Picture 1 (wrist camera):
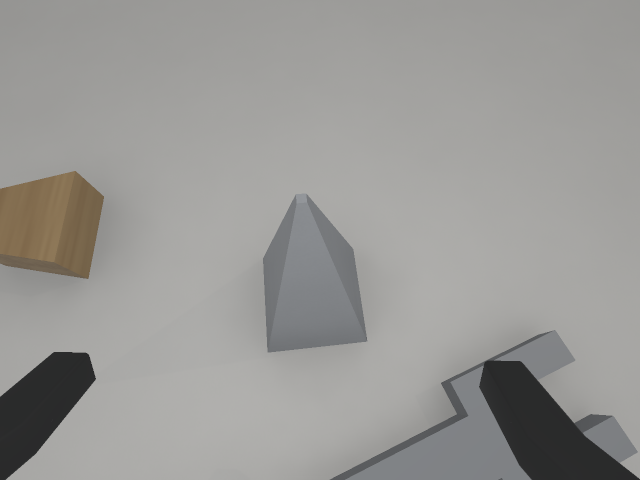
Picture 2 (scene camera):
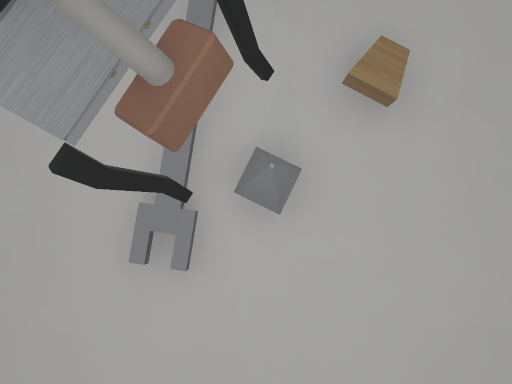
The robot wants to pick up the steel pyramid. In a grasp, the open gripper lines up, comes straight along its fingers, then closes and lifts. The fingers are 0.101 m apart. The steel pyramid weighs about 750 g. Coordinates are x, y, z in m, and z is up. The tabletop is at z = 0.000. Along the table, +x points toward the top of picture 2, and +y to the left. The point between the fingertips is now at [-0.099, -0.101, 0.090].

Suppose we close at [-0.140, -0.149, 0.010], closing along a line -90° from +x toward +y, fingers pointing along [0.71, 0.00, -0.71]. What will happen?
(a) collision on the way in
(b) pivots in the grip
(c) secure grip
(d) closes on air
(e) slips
e
